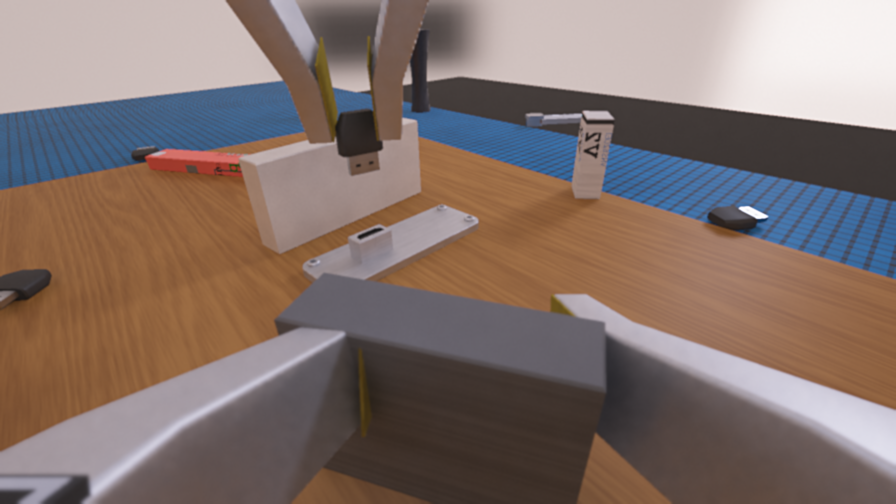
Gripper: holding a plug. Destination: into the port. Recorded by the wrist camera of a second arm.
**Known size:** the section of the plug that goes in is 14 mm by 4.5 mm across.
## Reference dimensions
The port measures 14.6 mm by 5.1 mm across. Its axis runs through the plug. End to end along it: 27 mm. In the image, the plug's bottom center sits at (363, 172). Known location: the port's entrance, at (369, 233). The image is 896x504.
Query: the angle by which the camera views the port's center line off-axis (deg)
63 deg
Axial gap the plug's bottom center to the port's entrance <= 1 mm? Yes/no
no
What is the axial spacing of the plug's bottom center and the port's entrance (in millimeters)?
29.0 mm
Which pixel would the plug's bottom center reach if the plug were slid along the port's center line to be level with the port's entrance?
(371, 229)
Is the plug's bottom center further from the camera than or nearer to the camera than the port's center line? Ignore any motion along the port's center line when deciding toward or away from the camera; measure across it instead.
further
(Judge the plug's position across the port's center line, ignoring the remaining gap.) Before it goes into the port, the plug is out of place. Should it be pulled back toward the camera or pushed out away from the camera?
Pulled back
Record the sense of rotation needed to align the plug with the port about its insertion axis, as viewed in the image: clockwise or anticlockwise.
anticlockwise
